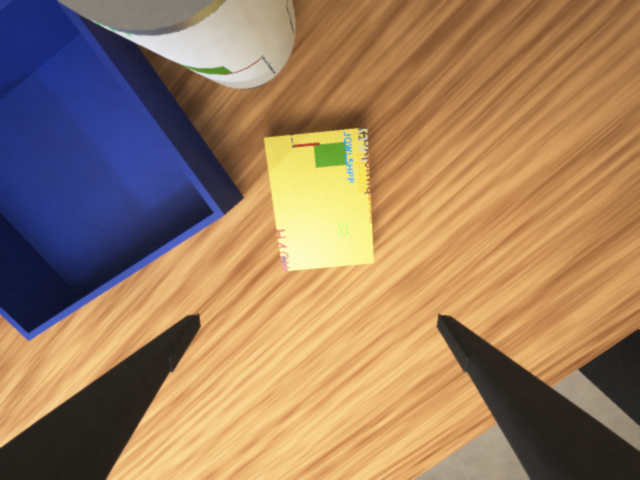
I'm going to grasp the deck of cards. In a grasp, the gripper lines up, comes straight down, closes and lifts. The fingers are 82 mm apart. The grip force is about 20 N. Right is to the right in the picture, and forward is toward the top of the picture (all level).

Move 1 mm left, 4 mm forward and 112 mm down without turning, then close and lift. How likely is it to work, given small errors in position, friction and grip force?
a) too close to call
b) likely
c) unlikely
b

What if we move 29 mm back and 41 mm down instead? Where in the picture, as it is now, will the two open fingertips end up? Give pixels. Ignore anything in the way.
(235, 325) and (402, 325)

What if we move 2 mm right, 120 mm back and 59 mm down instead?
(257, 436) and (387, 436)

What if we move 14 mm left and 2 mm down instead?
(163, 316) and (396, 317)

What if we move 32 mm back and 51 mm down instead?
(240, 320) and (397, 320)

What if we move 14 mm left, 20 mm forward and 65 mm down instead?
(212, 218) and (370, 218)

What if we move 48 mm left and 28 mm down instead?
(110, 284) and (302, 285)

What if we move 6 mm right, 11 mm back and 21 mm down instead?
(234, 314) and (431, 315)

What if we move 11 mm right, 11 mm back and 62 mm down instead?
(262, 275) and (415, 275)
